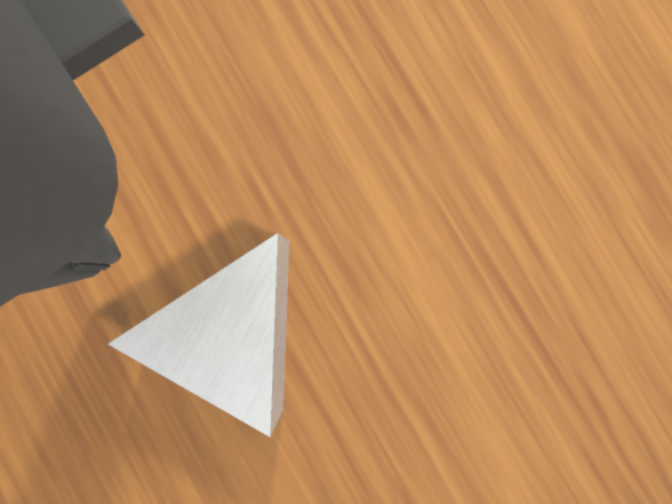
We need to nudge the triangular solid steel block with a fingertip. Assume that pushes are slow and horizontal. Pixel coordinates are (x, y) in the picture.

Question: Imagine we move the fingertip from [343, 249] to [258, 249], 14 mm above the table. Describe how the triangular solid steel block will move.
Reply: It slides, and turns counterclockwise by about 30° (seen from above).

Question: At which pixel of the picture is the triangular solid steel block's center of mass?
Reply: [230, 331]

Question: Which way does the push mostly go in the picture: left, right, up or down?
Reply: left
